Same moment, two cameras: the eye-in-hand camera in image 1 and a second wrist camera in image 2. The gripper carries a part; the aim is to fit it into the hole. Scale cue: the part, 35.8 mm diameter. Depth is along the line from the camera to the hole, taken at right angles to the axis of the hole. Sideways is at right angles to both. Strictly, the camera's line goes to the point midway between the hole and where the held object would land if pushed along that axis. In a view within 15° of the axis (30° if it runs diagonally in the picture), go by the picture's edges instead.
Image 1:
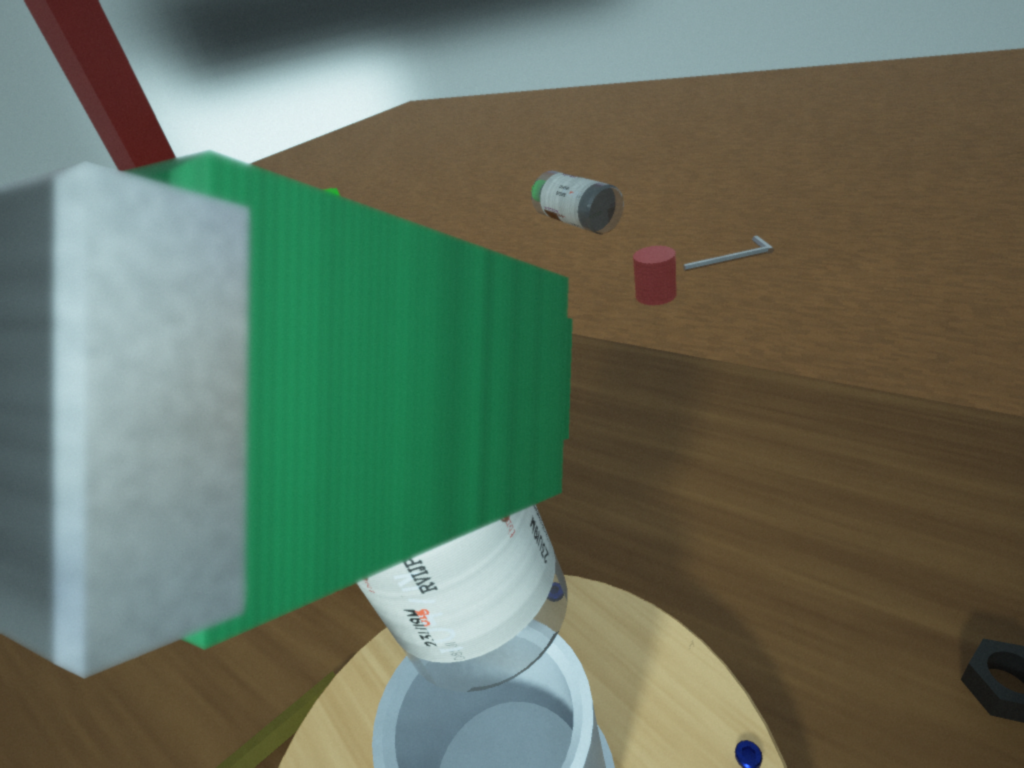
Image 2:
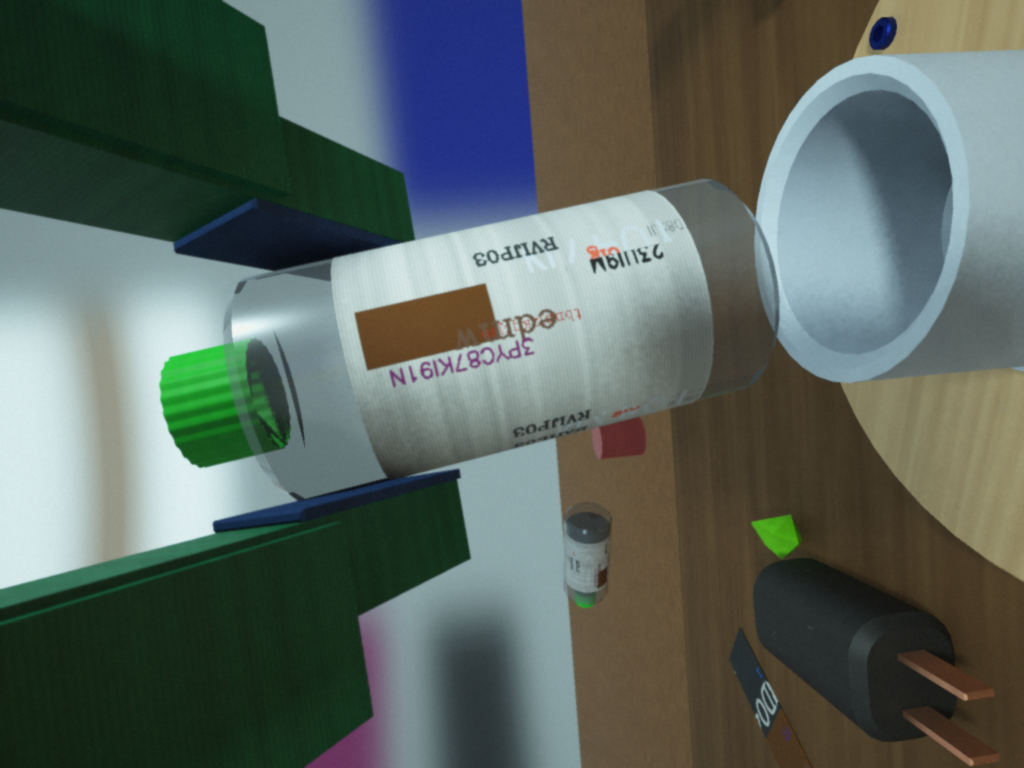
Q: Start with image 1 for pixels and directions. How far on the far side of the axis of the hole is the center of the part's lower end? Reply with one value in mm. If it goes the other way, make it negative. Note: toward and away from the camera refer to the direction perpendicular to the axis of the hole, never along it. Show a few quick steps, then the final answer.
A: Image 1: leading end at (488, 613), hole at (481, 712)
Image 2: leading end at (723, 285), hole at (834, 230)
Let g be the gap along the axis, d the offset away from image 1's camera, and s the offset to the right in image 1
s ≈ 8.6 mm
In image 1 it looks 15.6 mm out along the axis: 0.47 g + 0.88 d - 0.06 s = 15.6
In image 2 it looks 16.1 mm out along the axis: 0.82 g + 0.24 d + 0.52 s = 16.1
Solving: g = 10.5 mm, d = 12.7 mm
Answer: +12.7
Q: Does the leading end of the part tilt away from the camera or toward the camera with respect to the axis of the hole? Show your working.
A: Leading end at (488, 613)
20 mm back along its center line: (454, 550)
If it were straight, that would be at (467, 553)
The difference has a component of 9.1 px away from the camera
At about 3.98 px/mm, that's 9.1 / 3.98 = 2.3 mm
Its tail end leans asin(2.3 / 20) = 7° that way, so its leading end points toward the camera
Answer: toward
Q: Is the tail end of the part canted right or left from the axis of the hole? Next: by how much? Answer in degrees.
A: left, 6 deg
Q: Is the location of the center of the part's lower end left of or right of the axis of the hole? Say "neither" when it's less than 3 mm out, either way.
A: right
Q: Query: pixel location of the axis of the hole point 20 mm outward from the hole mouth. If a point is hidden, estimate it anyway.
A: (458, 659)
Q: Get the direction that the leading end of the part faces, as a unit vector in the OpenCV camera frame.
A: [0.31, 0.81, 0.49]
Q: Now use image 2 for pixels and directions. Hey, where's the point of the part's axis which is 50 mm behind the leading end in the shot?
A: (435, 353)
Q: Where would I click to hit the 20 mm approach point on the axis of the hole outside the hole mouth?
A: (703, 239)
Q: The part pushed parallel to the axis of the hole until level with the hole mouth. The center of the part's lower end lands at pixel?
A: (781, 281)
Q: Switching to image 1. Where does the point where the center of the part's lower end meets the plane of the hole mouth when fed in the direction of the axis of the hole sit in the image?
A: (498, 641)
